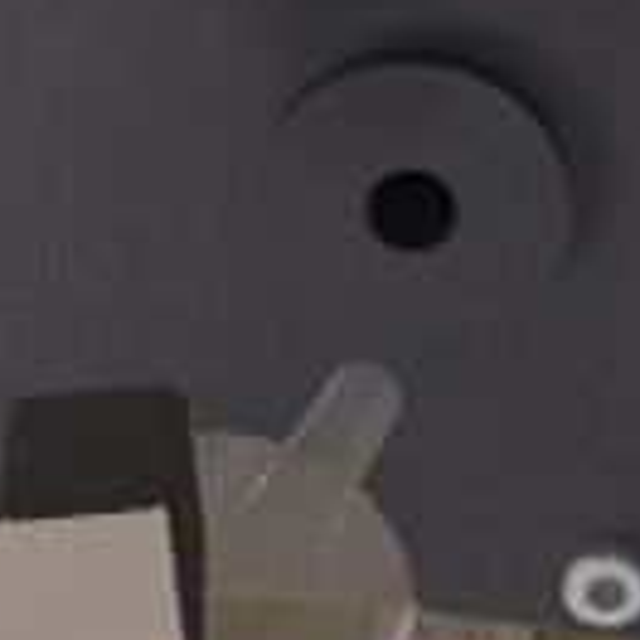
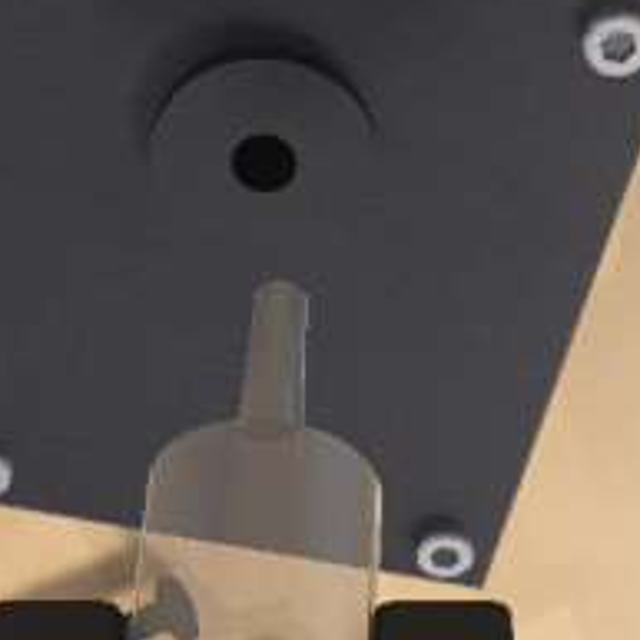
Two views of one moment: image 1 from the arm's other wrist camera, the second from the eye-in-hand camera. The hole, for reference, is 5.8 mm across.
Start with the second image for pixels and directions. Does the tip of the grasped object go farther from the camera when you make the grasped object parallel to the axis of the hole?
Yes

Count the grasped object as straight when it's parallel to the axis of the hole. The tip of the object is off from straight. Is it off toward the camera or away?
toward

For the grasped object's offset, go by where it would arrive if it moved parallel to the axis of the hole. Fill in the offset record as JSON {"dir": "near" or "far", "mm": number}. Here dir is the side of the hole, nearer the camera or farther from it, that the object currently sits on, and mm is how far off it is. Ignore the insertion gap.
{"dir": "far", "mm": 1.4}

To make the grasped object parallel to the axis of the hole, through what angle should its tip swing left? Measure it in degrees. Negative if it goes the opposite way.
1

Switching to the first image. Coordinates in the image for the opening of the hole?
(411, 211)

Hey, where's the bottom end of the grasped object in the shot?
(366, 393)

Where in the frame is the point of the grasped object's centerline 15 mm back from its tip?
(283, 529)

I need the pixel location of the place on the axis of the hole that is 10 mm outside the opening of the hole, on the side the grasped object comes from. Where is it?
(400, 292)

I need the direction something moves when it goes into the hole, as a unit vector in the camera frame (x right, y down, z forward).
[0.10, -0.61, 0.78]

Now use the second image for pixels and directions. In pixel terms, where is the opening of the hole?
(264, 163)

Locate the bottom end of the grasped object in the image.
(281, 298)

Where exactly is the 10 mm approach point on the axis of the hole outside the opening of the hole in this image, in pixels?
(259, 226)

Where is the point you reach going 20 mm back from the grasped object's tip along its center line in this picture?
(264, 495)

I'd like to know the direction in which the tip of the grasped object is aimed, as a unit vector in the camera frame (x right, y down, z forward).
[0.05, -0.84, 0.54]

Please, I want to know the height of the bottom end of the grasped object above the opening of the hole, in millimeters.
18.1

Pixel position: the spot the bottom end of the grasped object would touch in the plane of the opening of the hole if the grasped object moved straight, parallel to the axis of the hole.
(287, 179)

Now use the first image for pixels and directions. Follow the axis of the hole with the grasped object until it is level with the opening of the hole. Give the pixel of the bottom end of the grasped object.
(388, 241)
